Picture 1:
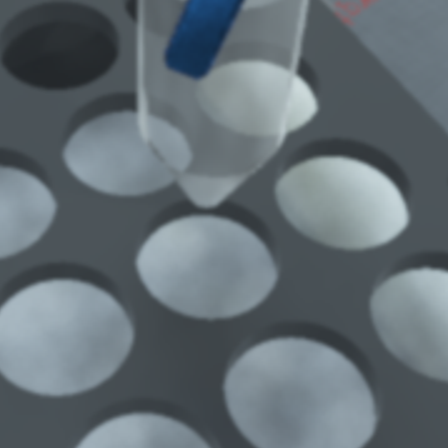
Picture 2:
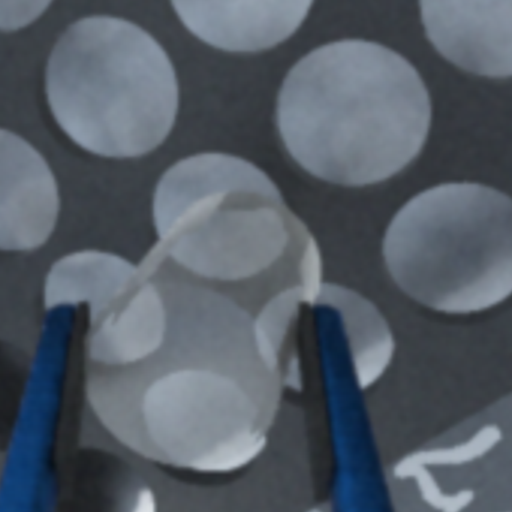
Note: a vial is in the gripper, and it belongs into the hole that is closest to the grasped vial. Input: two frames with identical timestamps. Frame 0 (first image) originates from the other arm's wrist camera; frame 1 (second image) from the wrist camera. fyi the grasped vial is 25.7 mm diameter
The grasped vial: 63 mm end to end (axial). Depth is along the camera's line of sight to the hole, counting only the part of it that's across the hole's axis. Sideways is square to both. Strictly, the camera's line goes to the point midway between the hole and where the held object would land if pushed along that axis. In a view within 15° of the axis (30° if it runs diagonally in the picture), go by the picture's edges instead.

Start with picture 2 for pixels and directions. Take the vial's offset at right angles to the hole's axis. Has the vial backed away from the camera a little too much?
No

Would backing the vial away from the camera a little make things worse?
No

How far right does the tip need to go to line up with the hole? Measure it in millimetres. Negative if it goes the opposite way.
-8

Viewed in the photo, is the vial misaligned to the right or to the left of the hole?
Right

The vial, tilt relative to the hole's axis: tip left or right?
Right

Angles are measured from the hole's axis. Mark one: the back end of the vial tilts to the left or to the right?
left

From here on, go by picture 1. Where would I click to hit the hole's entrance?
(208, 255)

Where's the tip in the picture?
(206, 193)

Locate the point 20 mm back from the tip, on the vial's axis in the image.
(211, 129)

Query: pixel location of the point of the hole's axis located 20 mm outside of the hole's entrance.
(215, 193)

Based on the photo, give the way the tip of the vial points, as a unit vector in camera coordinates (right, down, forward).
[0.02, 0.60, 0.80]

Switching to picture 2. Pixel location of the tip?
(264, 225)

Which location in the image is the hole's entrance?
(215, 224)

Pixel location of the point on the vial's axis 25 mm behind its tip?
(238, 272)

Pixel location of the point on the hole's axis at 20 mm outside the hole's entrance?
(194, 261)

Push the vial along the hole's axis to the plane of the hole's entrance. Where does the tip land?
(269, 215)

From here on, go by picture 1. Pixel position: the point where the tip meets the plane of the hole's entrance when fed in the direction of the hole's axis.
(204, 210)

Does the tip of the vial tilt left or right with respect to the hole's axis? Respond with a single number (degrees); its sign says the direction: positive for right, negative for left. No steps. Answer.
+1
